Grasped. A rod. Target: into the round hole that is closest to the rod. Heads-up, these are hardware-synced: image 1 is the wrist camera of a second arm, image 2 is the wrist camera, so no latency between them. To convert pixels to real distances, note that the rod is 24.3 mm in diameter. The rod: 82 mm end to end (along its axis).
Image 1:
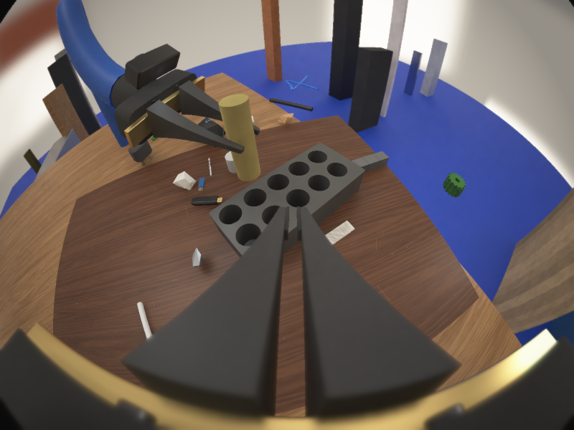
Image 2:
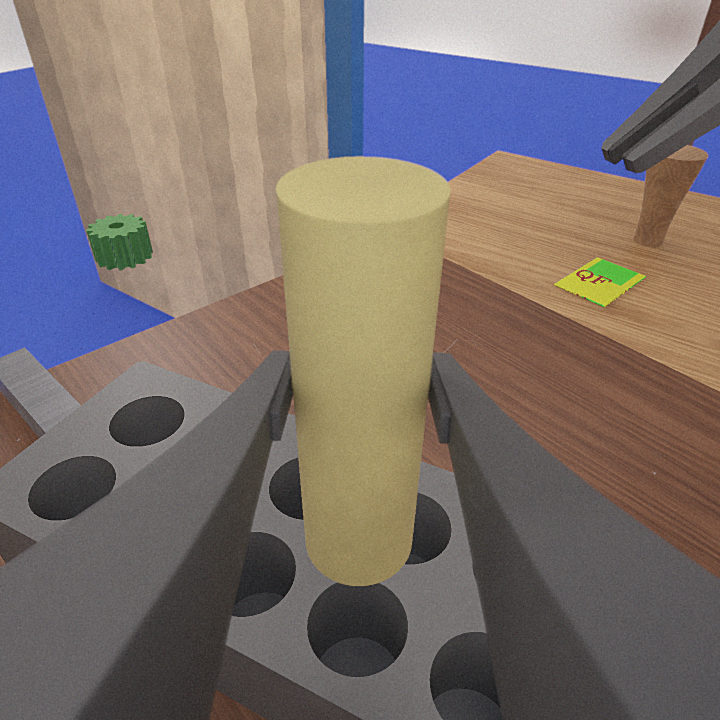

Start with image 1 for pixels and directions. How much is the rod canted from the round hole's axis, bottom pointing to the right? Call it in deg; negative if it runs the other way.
0
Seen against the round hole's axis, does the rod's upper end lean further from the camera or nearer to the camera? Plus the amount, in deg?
0°
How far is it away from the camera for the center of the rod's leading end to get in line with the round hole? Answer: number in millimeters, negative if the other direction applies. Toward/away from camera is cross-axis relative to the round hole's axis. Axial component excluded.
0.1
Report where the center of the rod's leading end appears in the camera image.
(249, 172)
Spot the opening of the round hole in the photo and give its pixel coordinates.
(255, 197)
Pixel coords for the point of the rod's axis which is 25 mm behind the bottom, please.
(244, 154)
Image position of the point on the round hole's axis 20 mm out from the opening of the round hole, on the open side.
(252, 185)
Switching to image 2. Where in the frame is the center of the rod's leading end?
(358, 536)
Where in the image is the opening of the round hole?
(357, 624)
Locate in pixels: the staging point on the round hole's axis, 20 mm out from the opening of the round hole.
(357, 583)
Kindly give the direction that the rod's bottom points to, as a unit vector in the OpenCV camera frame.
[-0.01, 0.79, 0.62]
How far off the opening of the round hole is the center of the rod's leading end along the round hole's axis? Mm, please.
39.6 mm
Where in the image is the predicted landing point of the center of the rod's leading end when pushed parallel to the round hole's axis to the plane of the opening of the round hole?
(358, 624)
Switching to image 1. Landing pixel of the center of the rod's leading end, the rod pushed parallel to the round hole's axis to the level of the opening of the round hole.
(254, 197)
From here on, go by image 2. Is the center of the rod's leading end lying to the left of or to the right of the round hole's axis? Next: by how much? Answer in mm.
Right, 0.2 mm
